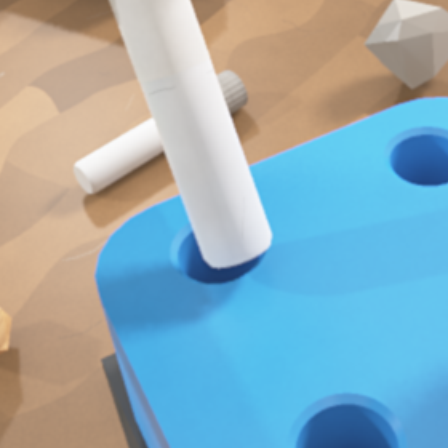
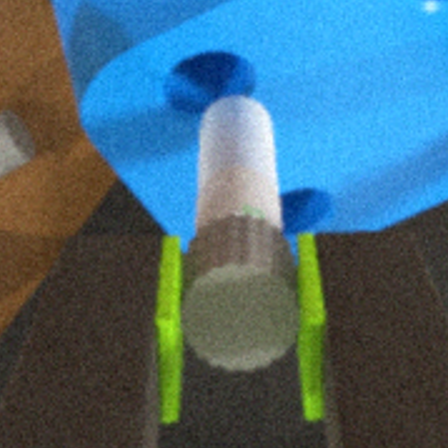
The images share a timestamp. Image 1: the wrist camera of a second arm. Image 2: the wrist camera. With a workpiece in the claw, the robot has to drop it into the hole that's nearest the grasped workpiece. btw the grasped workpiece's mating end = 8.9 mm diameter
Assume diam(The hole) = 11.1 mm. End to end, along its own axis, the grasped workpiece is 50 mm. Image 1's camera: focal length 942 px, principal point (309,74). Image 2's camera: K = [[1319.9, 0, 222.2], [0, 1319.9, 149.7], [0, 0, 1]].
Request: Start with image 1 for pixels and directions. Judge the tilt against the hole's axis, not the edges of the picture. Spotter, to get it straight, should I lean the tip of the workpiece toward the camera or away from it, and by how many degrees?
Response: Away from the camera, 30°

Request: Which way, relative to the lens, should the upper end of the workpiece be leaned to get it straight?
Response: Toward the lens

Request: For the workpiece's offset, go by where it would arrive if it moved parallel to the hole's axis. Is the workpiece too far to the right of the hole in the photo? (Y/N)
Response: Y

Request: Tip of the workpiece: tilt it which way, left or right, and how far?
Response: 10° to the left

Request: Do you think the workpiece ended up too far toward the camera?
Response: Yes

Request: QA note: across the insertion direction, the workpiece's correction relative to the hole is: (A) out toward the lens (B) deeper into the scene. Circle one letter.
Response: B
